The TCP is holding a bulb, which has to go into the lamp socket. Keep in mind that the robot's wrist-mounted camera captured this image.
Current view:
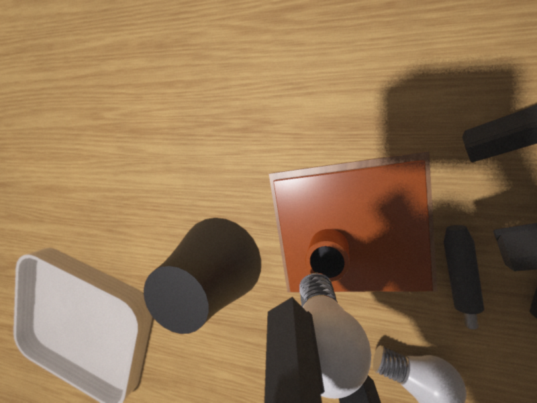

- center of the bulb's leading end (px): (315, 285)
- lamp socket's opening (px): (326, 262)
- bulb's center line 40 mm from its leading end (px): (335, 380)
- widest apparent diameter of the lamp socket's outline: 35 px
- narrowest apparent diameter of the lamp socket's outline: 31 px
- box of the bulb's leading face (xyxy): [299, 272, 331, 298]
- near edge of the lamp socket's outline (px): (329, 246)
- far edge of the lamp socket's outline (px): (324, 277)
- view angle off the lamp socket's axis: 24.0°
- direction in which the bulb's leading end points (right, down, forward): [0.02, -0.38, 0.92]
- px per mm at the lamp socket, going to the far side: 2.1
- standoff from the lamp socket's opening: 10.5 mm
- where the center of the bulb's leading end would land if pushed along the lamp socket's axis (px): (317, 274)
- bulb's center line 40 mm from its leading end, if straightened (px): (301, 356)

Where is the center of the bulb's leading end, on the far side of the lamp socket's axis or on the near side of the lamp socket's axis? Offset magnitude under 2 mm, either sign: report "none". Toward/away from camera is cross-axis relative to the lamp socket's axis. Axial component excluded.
far side

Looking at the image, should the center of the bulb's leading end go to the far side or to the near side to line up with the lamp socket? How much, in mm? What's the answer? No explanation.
near side, 6.8 mm

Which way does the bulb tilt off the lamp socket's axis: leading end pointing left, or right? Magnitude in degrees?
left, 14.9°

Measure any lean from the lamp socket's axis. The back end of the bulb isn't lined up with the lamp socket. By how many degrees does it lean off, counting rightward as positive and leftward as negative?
+14.9°

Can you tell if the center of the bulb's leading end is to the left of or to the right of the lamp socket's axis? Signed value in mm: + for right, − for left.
-3.0

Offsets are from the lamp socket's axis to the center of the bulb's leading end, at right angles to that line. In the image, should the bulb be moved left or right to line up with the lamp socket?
Right

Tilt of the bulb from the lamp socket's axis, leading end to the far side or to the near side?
near side

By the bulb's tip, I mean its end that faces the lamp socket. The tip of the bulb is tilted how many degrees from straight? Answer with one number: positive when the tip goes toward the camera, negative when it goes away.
+9.3°
